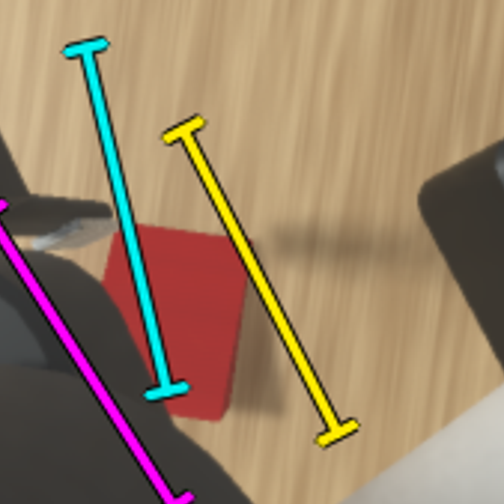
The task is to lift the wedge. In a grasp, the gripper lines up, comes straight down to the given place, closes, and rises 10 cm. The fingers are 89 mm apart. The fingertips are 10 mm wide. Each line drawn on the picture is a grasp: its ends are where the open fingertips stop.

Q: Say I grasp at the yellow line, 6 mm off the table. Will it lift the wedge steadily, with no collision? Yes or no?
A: No
